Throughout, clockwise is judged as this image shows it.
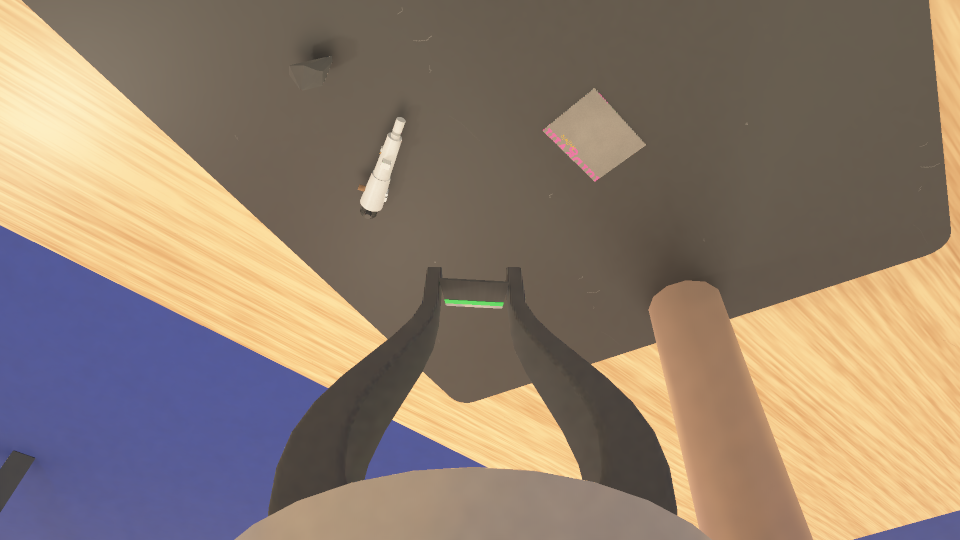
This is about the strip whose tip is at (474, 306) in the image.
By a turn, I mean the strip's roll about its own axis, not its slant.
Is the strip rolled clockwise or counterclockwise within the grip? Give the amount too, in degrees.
3° clockwise
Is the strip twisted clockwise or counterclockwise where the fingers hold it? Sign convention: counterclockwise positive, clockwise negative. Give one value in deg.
-3
